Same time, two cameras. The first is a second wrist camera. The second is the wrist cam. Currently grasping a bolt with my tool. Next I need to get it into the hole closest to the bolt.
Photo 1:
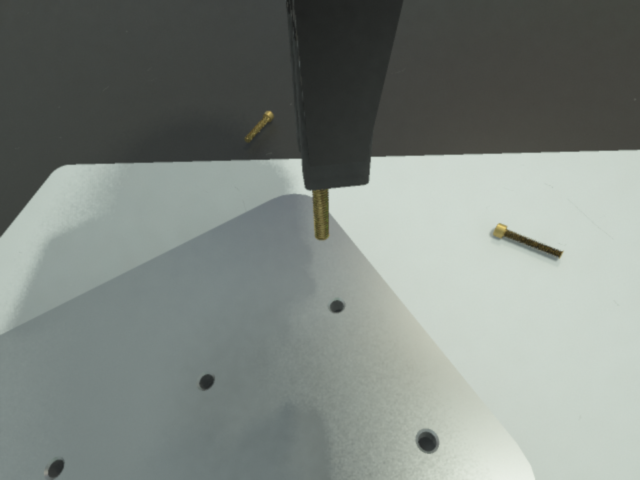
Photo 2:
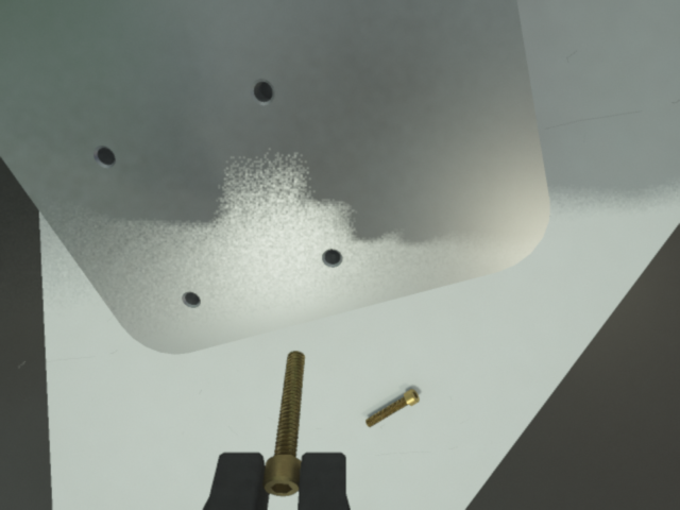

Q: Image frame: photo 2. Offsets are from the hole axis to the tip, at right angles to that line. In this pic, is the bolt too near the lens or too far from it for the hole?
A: Too far
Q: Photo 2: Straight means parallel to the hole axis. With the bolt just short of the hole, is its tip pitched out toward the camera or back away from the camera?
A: Out toward the camera
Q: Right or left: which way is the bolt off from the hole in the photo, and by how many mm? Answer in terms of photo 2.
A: Left, 3.0 mm
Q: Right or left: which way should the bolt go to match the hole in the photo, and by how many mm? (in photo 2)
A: Right, 3.0 mm
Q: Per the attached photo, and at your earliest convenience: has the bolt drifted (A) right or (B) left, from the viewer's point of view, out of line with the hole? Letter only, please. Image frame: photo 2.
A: B
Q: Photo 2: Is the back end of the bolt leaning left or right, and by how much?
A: Right, 6°
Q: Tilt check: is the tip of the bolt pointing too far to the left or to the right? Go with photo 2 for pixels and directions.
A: left
